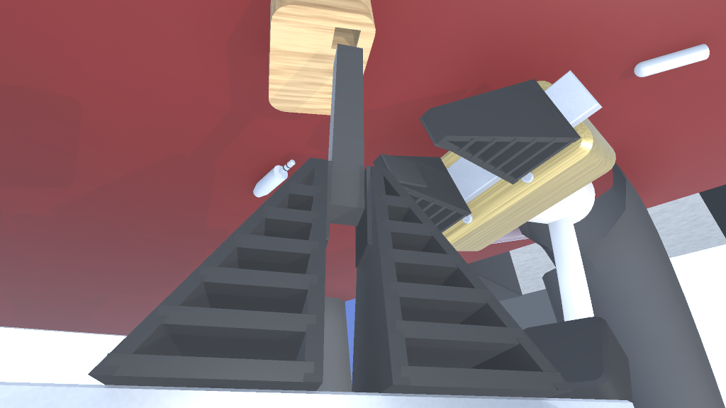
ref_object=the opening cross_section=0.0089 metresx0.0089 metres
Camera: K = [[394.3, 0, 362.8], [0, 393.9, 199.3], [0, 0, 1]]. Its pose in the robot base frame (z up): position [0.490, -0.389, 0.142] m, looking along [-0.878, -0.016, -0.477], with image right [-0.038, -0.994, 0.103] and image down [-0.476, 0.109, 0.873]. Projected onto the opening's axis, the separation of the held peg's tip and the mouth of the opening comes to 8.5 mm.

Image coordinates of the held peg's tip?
[347, 56]

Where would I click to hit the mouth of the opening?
[345, 39]

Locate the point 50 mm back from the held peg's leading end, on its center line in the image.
[345, 172]

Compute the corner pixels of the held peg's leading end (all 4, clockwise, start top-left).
[337, 43], [362, 48], [357, 69], [333, 64]

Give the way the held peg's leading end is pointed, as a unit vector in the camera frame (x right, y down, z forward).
[-0.01, -0.82, 0.57]

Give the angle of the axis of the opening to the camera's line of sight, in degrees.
39 degrees

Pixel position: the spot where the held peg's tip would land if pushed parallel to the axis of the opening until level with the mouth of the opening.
[345, 39]

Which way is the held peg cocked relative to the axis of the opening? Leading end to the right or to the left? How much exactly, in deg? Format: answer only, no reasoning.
right, 5 degrees

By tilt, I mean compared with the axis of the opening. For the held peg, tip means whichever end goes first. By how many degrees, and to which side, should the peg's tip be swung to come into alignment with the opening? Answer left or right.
5 degrees, left

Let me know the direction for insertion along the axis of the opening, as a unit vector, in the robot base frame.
[0.00, 0.00, -1.00]

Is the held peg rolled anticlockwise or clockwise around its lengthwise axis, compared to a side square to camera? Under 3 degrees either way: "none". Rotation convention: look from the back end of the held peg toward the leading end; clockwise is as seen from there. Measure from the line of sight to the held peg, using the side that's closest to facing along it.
clockwise

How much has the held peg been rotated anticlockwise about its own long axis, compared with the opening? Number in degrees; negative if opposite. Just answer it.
0

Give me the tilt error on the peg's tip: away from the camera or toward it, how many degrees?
Away from the camera, 6°

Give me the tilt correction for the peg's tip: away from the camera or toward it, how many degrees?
Toward the camera, 6°

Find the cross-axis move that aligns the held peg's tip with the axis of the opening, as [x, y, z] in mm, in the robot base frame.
[0.1, 0.0, 0.0]

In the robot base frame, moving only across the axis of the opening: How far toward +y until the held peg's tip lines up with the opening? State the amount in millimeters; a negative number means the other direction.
0
